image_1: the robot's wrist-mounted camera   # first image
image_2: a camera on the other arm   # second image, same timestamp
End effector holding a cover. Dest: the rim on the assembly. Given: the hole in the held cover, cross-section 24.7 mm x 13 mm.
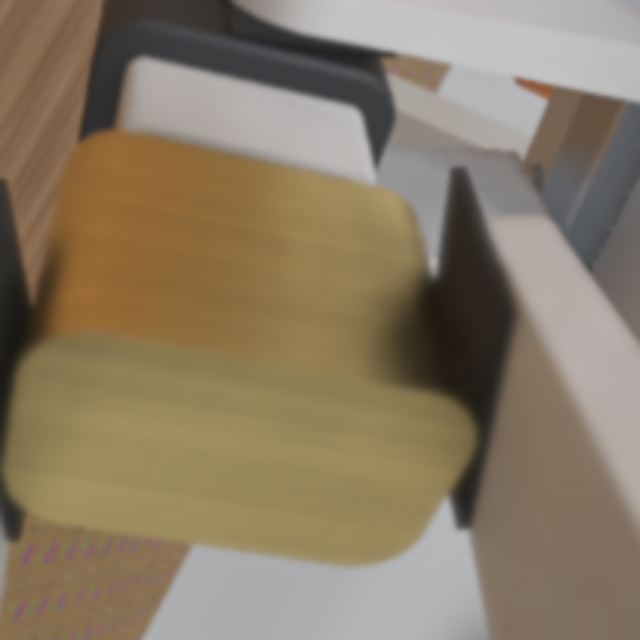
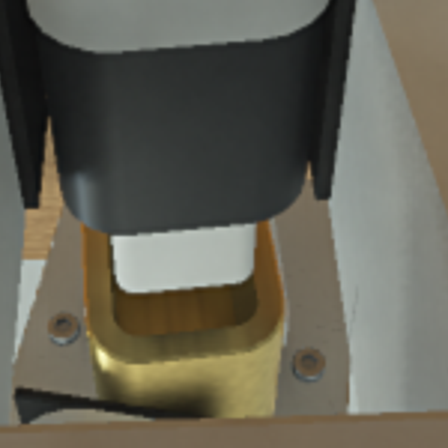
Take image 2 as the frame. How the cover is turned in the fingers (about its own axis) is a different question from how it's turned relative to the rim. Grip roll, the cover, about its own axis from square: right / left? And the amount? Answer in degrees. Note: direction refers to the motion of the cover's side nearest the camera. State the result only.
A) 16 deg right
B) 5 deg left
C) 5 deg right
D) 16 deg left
A
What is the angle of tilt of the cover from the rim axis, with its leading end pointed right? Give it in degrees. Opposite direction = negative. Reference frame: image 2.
0
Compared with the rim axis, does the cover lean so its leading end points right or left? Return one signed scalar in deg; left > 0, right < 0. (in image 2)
0
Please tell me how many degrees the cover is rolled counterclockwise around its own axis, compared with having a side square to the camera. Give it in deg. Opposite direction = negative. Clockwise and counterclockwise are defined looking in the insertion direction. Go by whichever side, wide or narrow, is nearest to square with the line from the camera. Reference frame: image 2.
-5
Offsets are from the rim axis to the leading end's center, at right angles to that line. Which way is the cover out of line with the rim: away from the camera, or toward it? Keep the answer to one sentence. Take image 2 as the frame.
It is out of line away from the camera.
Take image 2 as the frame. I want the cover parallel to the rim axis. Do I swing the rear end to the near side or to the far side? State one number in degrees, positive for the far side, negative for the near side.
0
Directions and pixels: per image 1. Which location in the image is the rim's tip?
(238,205)
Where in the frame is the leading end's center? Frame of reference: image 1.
(232,249)
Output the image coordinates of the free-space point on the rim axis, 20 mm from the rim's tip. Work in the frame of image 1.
(243,352)
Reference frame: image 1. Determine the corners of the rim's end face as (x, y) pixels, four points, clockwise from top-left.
(120,119), (383,178), (341,281), (98,232)
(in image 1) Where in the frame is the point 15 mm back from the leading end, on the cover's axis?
(234,367)
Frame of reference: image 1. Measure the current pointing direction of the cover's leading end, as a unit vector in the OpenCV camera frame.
[-0.01, -0.67, 0.74]
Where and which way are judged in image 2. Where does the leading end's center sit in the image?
(174,214)
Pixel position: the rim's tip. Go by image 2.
(172,175)
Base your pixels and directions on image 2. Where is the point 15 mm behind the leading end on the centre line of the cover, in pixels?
(176,297)
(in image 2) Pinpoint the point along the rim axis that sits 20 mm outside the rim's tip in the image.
(176,293)
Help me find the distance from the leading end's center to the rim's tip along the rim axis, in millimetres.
7 mm
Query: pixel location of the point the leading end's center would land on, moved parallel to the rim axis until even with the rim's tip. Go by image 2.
(172,170)
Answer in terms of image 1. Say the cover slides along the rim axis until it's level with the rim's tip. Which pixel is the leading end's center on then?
(231,204)
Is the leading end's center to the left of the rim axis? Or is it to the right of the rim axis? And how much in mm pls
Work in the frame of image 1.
left, 1 mm
